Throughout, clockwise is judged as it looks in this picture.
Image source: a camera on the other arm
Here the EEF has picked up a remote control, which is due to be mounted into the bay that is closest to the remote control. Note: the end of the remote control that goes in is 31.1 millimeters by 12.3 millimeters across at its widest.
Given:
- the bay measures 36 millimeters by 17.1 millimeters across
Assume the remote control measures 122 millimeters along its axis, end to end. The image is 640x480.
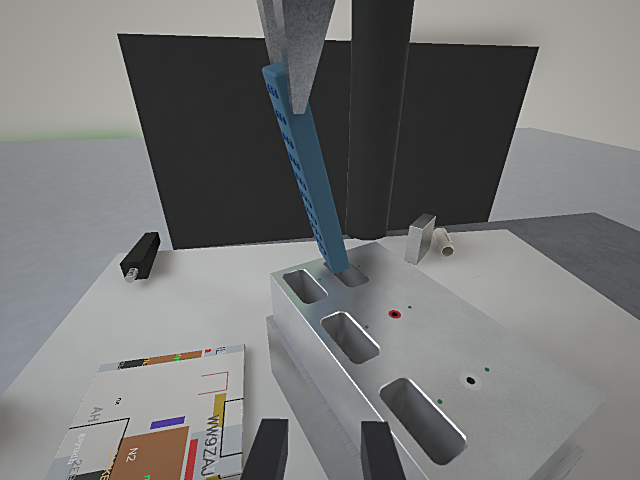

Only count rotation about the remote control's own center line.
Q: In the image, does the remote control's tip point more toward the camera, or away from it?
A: Away
